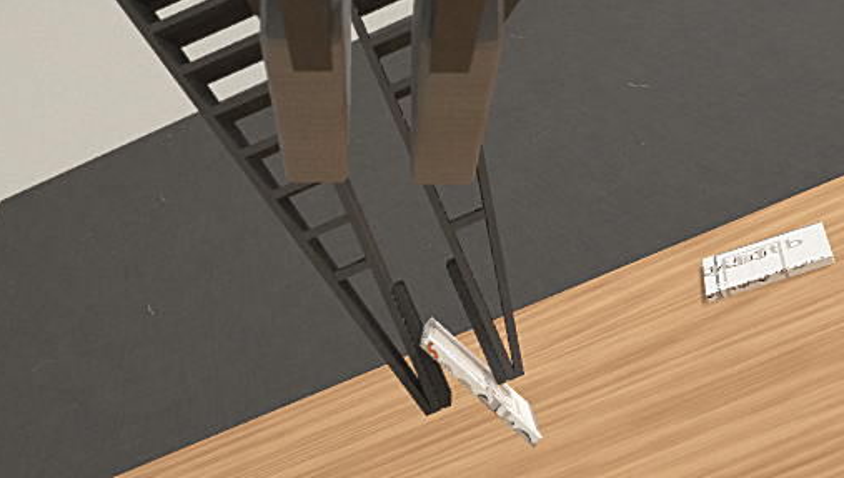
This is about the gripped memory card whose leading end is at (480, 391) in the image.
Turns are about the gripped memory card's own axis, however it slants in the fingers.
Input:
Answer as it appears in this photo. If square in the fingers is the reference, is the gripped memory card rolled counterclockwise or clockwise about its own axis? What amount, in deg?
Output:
Counterclockwise, 25 deg
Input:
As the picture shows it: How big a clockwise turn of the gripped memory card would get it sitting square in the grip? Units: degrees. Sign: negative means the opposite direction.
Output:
25
